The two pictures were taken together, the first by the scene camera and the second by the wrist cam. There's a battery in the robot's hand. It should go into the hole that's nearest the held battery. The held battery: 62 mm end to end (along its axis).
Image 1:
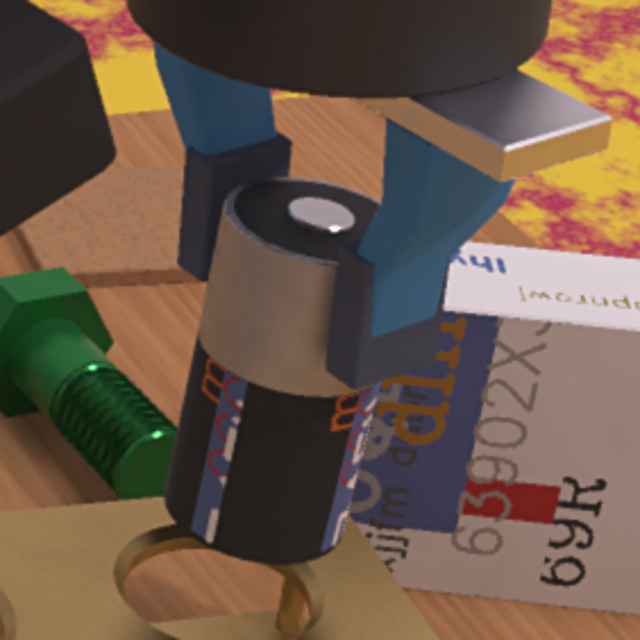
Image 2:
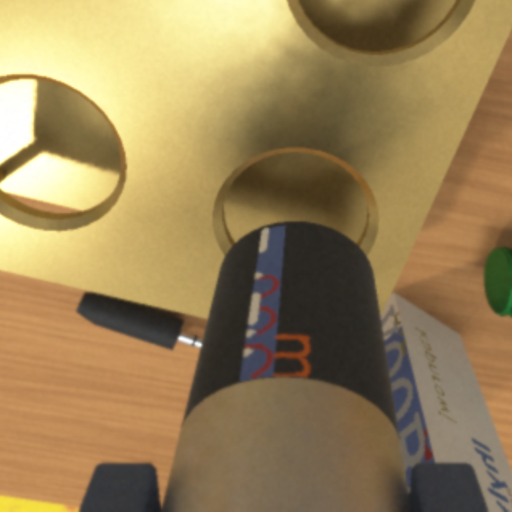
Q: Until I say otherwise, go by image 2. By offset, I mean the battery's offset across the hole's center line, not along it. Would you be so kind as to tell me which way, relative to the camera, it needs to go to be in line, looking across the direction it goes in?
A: Toward the camera
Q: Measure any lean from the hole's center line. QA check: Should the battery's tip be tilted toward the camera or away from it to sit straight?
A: The tip should be tilted 3° away from the camera.
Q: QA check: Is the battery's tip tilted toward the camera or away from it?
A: The tip is tilted 3° toward the camera.
